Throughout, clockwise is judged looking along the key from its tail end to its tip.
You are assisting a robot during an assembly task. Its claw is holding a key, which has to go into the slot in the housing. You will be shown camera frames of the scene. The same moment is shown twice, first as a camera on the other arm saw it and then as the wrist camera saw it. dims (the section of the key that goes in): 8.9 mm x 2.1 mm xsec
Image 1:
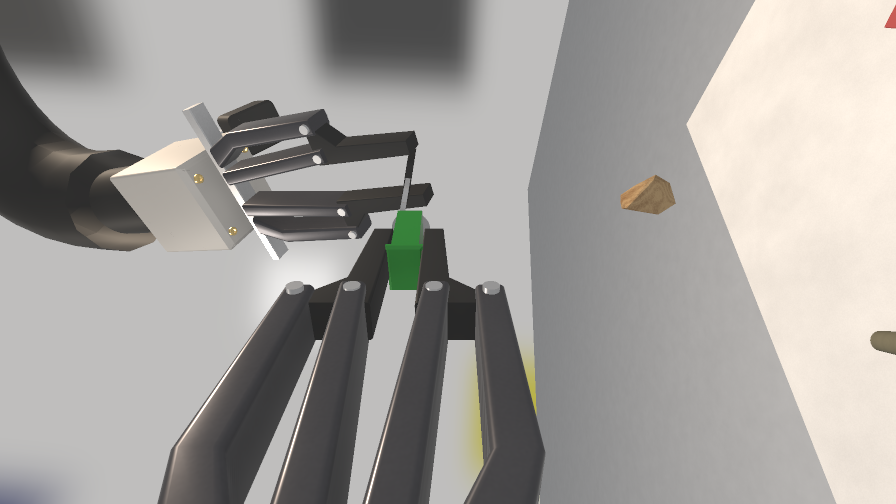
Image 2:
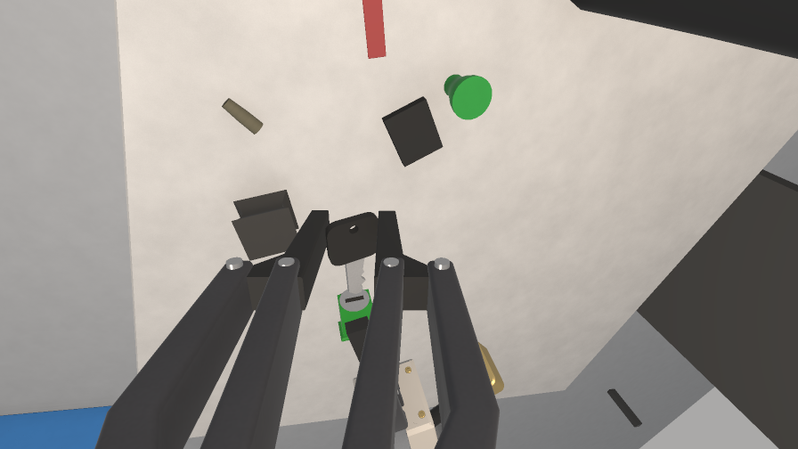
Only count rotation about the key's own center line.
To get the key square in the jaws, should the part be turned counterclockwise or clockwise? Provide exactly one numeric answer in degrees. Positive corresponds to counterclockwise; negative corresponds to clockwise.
-25
